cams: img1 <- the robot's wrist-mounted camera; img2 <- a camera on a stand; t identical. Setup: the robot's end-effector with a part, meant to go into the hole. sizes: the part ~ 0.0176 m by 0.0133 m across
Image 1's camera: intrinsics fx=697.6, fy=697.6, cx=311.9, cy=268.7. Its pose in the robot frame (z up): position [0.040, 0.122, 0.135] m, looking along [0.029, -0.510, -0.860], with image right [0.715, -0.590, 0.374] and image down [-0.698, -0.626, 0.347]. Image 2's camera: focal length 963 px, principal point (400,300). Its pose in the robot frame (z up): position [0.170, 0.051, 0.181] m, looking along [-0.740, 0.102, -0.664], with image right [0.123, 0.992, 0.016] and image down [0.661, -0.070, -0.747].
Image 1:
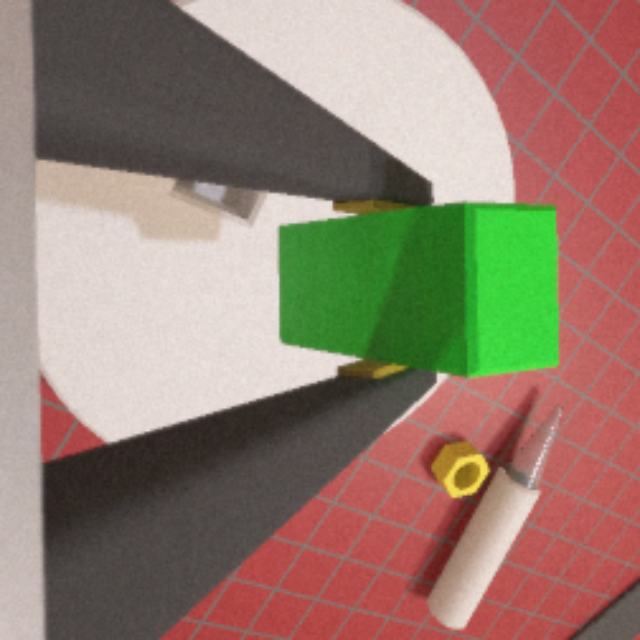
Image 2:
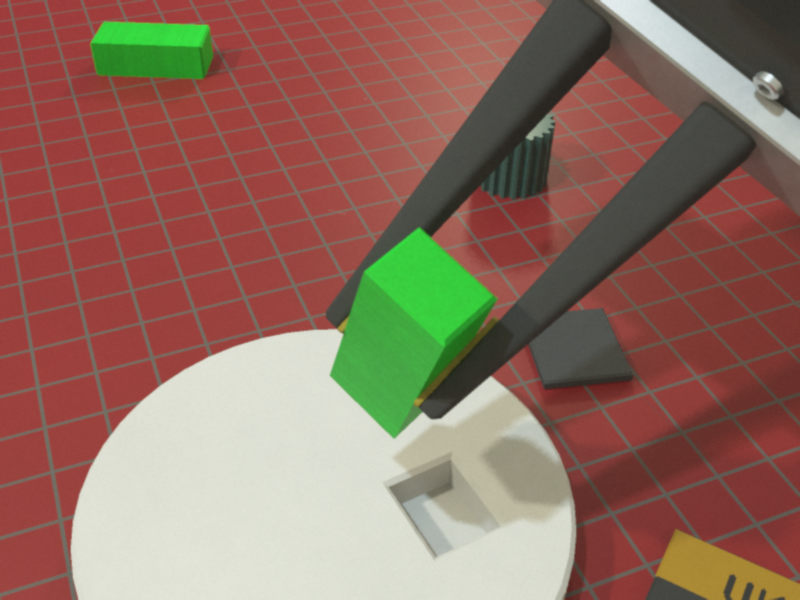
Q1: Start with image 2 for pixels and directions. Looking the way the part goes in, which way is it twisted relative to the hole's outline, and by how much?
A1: Counterclockwise, 20°
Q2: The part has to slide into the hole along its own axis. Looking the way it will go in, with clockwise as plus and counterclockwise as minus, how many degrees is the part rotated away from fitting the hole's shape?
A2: -20°
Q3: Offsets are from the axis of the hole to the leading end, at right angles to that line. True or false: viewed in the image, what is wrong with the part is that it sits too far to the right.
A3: False
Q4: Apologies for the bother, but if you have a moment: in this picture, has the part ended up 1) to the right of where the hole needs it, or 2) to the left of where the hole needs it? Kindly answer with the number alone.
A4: 2
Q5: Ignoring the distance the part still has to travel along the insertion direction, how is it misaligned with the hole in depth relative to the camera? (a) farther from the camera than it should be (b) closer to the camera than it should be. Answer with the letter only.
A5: a
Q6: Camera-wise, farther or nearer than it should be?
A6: Farther
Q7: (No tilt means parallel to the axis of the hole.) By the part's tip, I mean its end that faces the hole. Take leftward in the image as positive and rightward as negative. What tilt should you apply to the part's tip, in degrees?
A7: -11°
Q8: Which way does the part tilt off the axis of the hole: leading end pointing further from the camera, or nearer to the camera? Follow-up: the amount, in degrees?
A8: 19° further
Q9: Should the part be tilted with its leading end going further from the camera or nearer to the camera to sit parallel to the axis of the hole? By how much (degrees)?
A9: 19° nearer
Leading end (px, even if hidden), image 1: (314,283)
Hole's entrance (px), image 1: (235,157)
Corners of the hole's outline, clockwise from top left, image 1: (220,87), (295,125), (249,222), (173,191)
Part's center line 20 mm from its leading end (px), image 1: (392,284)
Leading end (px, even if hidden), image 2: (384,387)
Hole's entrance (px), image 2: (443,503)
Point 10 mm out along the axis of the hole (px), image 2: (446,473)
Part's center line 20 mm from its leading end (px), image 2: (405,342)
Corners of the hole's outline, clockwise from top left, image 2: (388,483), (451,456), (501,523), (436,554)
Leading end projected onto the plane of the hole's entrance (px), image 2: (383,485)
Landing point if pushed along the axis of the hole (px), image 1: (254,224)
